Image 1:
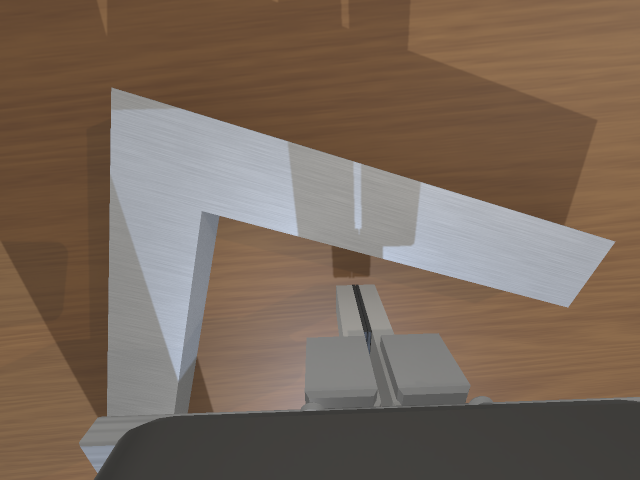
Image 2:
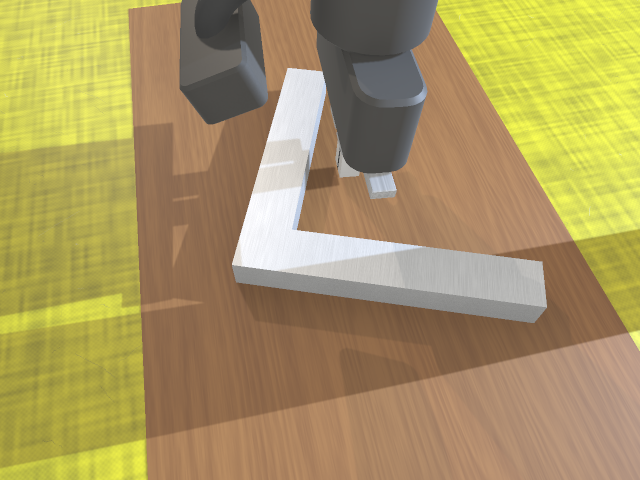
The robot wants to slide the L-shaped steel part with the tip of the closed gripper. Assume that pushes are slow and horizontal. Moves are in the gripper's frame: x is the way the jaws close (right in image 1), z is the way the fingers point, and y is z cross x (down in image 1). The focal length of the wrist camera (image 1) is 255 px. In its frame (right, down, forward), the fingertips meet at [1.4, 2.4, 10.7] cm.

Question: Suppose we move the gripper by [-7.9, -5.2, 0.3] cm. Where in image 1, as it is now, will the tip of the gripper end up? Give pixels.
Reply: [129, 172]

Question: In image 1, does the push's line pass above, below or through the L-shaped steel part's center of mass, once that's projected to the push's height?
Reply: Above it

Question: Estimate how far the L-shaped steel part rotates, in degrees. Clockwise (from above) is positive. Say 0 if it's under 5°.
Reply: -10
